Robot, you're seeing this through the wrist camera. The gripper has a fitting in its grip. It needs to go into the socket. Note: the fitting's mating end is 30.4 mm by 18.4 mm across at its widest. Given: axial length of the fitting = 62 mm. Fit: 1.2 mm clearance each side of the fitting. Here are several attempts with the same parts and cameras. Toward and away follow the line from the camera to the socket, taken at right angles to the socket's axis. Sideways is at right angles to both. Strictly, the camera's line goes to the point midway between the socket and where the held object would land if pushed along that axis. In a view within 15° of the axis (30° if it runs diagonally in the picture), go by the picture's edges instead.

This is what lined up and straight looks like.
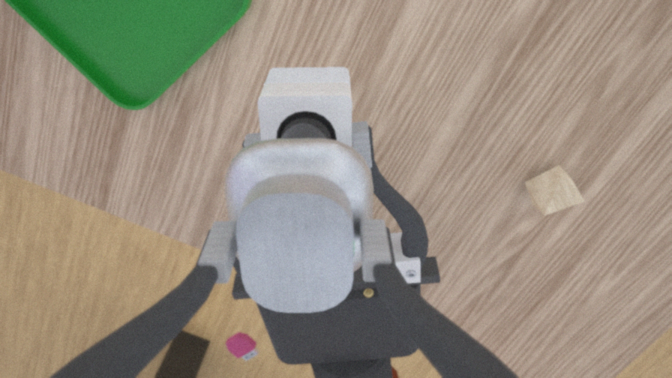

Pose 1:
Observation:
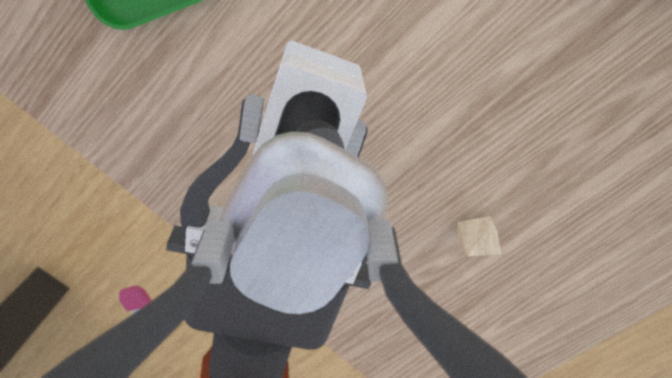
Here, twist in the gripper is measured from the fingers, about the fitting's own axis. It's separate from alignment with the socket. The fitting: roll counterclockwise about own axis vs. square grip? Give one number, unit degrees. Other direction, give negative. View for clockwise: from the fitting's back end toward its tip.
-31.5

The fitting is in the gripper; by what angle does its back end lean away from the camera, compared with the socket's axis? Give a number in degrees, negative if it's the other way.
-0.2

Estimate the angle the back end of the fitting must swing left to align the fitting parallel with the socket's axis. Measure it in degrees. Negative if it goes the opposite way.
-0.8

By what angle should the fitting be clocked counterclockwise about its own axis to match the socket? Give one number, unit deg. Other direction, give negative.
10.6
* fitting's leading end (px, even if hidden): (308, 154)

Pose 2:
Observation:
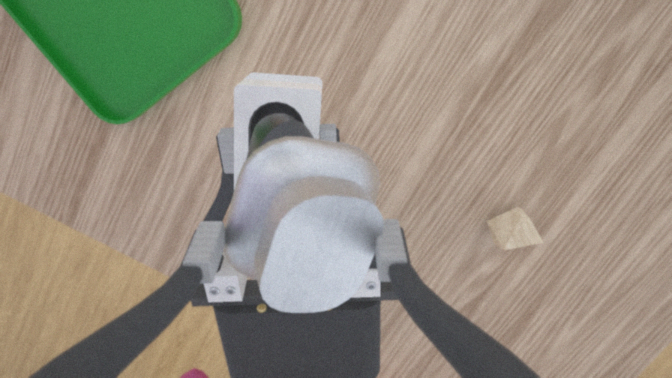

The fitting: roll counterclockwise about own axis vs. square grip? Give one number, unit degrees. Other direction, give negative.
-19.0

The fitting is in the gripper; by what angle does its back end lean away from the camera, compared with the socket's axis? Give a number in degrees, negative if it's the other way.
5.5

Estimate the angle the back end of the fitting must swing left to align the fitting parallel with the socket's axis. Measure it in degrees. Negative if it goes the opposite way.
20.9

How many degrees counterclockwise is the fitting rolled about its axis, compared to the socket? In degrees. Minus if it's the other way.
-12.1
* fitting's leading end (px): (272, 149)

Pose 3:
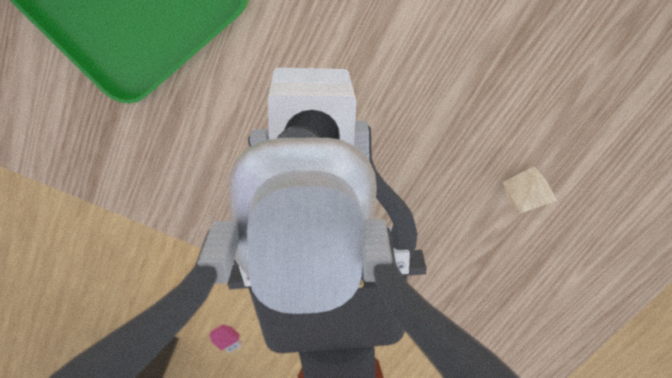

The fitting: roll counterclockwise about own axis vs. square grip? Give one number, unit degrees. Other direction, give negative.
-2.7

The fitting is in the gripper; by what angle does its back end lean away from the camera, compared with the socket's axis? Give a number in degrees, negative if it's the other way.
-4.4

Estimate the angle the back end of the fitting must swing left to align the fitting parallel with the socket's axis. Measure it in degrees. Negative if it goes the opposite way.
2.7

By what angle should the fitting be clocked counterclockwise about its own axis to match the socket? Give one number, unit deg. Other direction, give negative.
0.3
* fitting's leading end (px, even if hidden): (298, 163)

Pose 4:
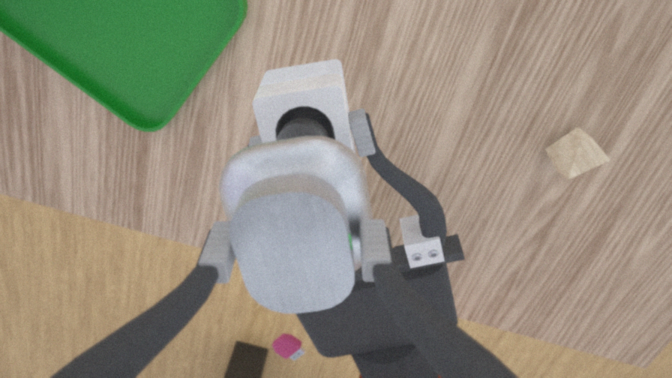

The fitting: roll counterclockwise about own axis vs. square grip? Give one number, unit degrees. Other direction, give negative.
8.8

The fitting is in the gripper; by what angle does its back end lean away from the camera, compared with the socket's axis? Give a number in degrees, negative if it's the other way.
0.1

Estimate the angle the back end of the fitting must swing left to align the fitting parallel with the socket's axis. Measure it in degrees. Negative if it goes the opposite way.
-0.4

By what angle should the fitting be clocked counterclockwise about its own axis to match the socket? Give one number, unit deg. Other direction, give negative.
0.0
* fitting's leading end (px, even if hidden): (307, 154)

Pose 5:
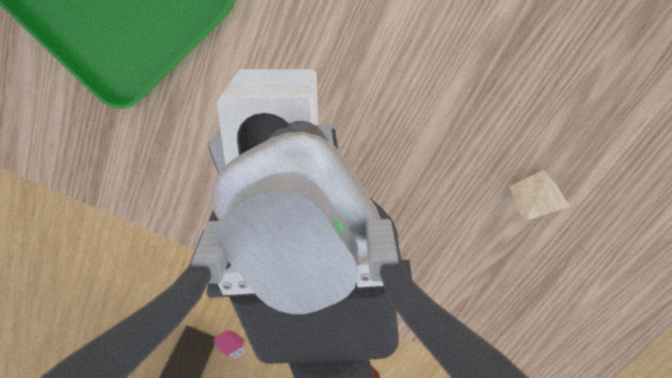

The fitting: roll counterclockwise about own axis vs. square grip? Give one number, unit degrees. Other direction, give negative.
29.6

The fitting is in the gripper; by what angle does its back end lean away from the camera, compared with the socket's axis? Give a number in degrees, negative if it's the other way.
-0.1

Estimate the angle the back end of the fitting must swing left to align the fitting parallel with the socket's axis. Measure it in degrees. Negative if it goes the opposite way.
-1.2

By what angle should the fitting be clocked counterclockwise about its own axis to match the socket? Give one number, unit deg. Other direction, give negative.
-29.6
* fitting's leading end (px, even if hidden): (310, 155)

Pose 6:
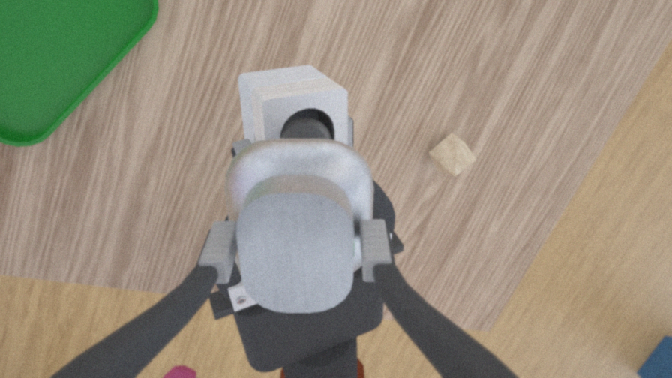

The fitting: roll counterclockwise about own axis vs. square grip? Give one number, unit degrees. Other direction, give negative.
-0.6

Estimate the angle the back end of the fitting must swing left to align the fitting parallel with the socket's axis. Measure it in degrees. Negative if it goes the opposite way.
-18.8

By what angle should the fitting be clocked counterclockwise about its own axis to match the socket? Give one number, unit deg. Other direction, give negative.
0.6
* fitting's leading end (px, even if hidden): (307, 154)

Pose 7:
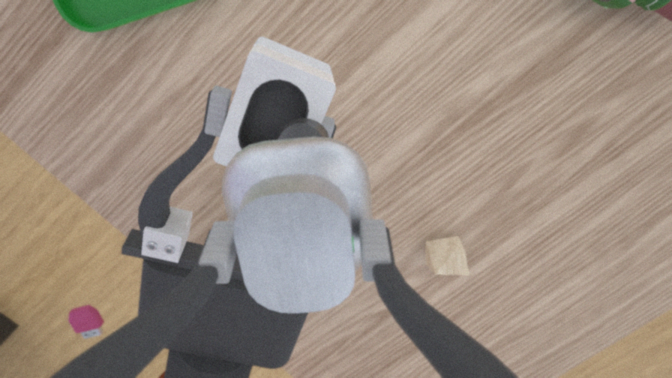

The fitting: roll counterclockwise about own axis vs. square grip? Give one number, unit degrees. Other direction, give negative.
4.6

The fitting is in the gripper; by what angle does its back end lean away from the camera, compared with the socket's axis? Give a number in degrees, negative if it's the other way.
5.0

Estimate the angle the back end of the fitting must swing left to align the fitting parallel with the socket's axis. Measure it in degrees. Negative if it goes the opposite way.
-2.6

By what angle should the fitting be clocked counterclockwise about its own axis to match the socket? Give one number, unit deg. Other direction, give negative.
-28.6
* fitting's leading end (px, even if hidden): (306, 154)
